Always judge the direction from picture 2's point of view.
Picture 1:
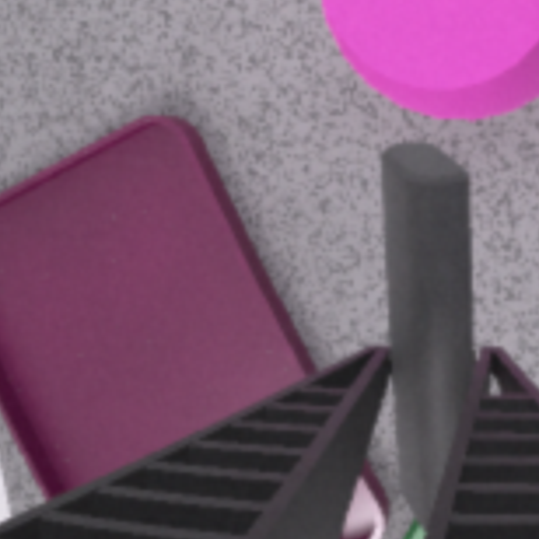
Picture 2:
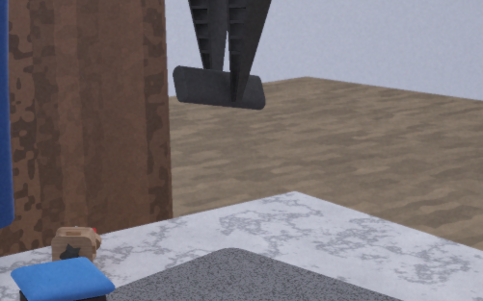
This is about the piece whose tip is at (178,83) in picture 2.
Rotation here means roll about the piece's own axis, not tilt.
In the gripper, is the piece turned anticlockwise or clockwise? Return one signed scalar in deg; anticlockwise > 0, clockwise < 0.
24
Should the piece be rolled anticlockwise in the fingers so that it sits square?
no
